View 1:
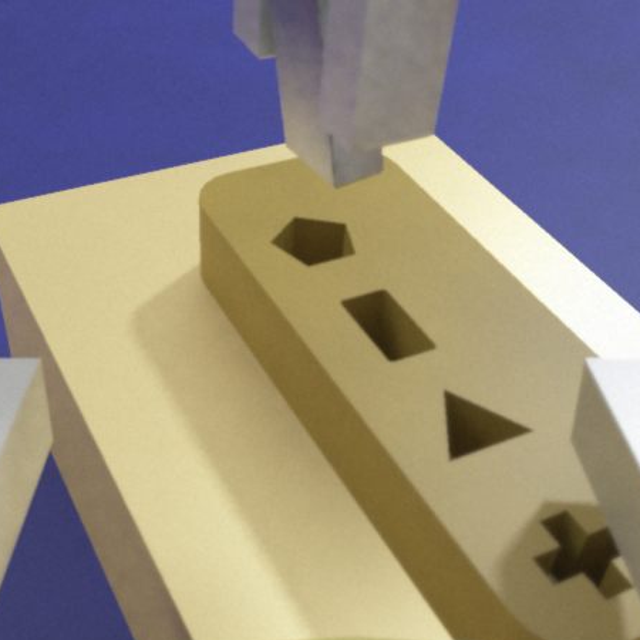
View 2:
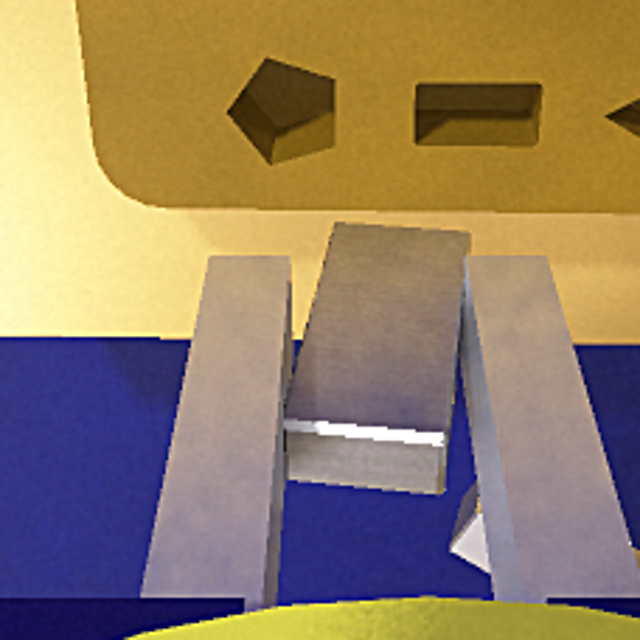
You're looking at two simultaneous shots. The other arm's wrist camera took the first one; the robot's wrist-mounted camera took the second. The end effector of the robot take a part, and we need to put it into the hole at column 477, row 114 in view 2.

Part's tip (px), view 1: x=333, y=162
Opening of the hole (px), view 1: x=387, y=324
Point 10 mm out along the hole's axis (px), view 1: x=394, y=281
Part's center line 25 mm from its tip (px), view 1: x=320, y=13
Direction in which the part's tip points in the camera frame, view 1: [0.11, 0.74, 0.66]
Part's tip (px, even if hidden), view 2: x=401, y=251
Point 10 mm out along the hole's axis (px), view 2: x=481, y=141
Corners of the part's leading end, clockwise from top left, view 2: x=338, y=221, x=466, y=231, x=463, y=281, x=339, y=271
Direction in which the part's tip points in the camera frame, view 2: [0.15, -0.62, 0.77]
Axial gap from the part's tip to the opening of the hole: 29.5 mm
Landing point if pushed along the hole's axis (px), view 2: x=399, y=160
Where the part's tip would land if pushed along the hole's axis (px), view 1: x=321, y=298
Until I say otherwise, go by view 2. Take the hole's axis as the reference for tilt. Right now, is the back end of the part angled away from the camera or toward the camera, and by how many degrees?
Away from the camera, 6 degrees
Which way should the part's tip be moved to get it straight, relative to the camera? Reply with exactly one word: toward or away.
away
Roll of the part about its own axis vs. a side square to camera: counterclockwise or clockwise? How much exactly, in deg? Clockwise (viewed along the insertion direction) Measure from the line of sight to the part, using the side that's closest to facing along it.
Counterclockwise, 8°
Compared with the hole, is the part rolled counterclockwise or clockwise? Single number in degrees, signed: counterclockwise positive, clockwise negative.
0
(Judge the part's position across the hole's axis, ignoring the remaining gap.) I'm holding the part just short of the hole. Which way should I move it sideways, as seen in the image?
Right.
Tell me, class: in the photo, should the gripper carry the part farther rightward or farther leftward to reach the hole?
It should carry it farther rightward.
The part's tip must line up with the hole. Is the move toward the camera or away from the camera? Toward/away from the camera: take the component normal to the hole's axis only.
Toward
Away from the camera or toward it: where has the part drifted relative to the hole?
Away from it
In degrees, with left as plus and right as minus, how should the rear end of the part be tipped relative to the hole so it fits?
-8°
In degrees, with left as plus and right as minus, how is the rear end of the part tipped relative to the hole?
+8°
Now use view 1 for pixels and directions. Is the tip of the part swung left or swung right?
It's swung right.
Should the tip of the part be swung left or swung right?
It should be swung left.
